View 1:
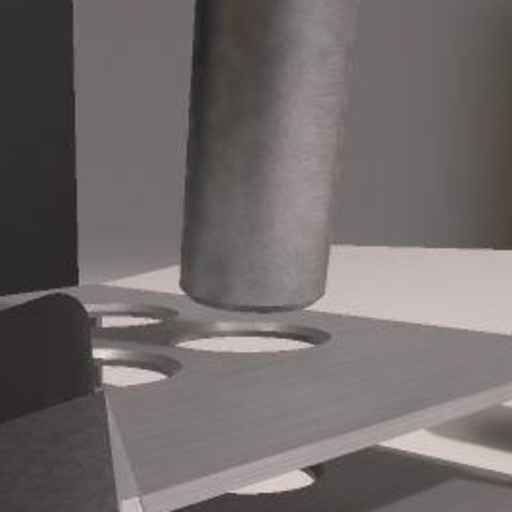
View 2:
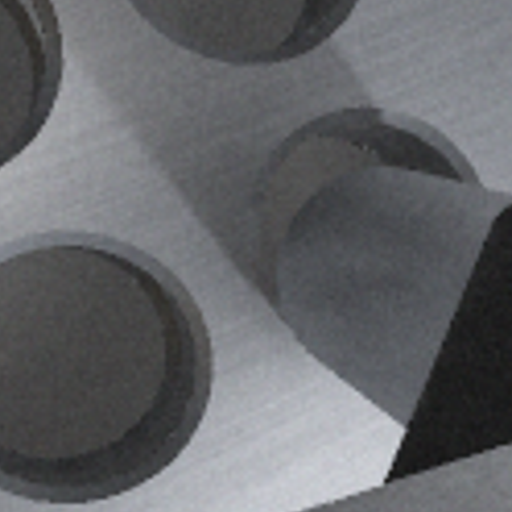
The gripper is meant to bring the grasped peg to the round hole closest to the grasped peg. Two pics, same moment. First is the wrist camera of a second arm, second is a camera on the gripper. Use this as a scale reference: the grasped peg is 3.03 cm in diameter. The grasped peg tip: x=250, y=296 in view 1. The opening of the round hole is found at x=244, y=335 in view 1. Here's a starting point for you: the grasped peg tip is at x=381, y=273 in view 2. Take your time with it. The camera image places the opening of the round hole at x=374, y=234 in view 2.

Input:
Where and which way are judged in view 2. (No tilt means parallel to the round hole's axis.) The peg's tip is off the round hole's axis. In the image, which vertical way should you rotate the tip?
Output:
Down
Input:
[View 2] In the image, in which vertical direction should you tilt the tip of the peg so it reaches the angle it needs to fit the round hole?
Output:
Down
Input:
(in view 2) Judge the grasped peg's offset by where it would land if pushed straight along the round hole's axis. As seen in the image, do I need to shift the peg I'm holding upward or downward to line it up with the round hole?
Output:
upward
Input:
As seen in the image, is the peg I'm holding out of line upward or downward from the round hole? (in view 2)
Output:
downward
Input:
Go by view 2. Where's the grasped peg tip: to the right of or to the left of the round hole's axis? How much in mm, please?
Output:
2 mm left
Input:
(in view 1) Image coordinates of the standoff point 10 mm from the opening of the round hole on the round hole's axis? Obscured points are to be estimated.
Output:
x=245, y=289
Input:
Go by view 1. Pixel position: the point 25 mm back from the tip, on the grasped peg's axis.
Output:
x=261, y=173
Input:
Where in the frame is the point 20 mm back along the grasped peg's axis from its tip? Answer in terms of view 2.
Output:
x=424, y=293
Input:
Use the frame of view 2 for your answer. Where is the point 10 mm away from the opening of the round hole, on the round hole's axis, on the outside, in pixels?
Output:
x=393, y=233
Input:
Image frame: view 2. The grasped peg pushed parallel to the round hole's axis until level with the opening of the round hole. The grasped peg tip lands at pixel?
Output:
x=364, y=272
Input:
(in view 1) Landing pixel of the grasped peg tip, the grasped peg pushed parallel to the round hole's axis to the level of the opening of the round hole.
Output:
x=249, y=340
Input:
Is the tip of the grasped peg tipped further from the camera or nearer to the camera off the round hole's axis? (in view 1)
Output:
further
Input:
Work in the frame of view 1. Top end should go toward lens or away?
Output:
away
